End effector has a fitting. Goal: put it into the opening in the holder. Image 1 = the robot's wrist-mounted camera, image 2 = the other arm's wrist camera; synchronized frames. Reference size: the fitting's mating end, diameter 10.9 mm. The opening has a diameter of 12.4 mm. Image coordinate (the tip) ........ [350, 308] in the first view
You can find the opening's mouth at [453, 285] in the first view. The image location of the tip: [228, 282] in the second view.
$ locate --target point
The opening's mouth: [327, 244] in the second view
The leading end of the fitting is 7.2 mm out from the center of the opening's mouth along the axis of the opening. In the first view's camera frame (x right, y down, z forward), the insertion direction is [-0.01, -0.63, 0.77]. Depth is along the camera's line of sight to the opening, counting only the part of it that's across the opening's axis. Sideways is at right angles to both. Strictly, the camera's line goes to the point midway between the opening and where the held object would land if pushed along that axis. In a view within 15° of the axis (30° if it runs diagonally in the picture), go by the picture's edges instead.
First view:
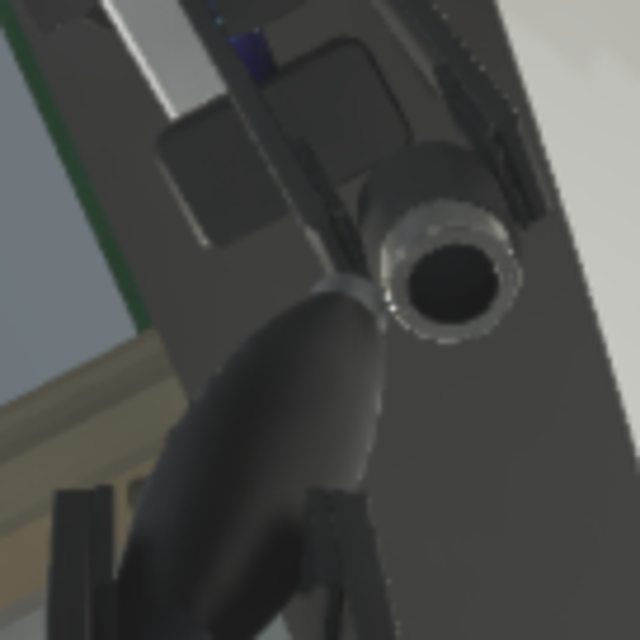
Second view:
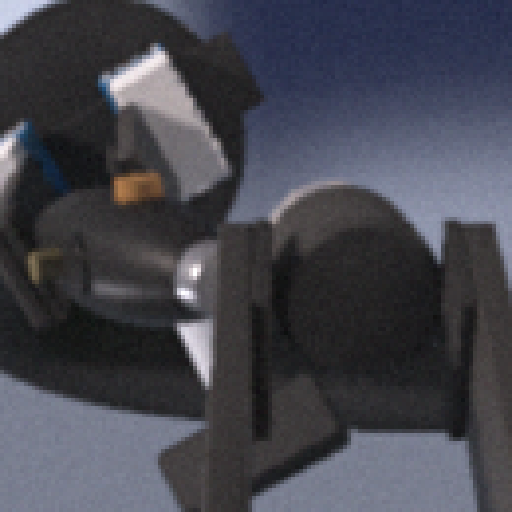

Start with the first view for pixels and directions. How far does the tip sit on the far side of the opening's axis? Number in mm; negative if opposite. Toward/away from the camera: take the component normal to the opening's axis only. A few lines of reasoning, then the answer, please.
Tip at [350, 308], opening at [453, 285]
Gap along the axis ≈ 7.2 mm
Pushed straight in, it lands at [344, 280]
Its miss has a component of 30.7 px closer to the camera
Scale that way ≈ 6.33 px/mm
Offset = 30.7 / 6.33 = 4.8 mm
Answer: -4.8
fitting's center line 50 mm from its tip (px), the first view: [228, 529]
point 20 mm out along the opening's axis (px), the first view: [478, 364]
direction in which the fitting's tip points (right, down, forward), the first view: [0.36, -0.59, 0.72]
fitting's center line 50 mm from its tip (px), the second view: [101, 246]
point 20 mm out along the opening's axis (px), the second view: [302, 205]
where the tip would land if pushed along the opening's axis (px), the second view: [234, 299]
